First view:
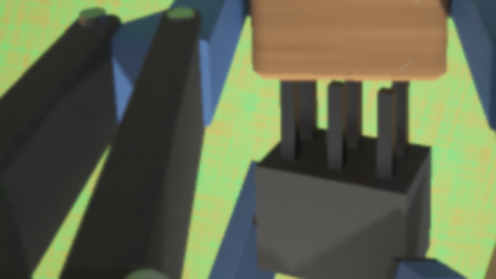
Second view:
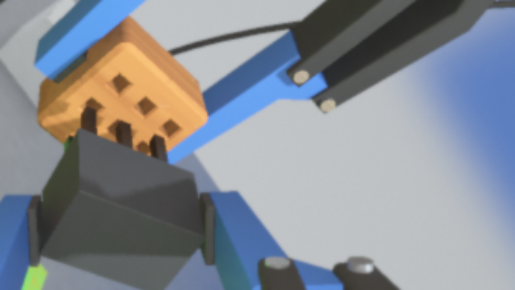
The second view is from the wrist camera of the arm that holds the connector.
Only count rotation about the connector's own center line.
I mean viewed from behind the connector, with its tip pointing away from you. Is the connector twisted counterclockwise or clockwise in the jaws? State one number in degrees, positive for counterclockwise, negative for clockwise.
-29
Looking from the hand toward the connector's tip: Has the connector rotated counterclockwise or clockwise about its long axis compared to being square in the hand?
Clockwise
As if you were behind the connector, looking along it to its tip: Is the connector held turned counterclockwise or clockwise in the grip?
Clockwise
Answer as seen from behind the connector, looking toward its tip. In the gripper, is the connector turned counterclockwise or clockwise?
Clockwise
